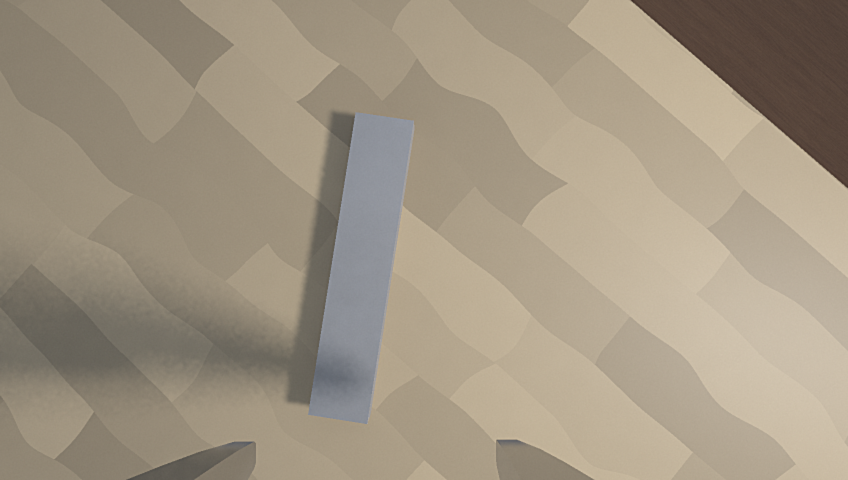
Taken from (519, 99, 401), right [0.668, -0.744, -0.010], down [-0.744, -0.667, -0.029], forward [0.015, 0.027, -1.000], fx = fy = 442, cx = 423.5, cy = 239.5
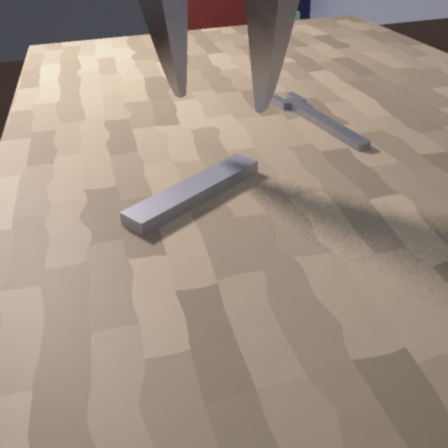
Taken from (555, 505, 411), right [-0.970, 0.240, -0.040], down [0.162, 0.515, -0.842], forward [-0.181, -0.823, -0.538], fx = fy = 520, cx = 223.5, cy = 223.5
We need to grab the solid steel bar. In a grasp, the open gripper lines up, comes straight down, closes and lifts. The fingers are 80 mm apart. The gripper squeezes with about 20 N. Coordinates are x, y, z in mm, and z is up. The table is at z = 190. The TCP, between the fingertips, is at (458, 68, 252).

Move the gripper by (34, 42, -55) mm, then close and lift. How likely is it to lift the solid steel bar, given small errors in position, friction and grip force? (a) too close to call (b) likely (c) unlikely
b
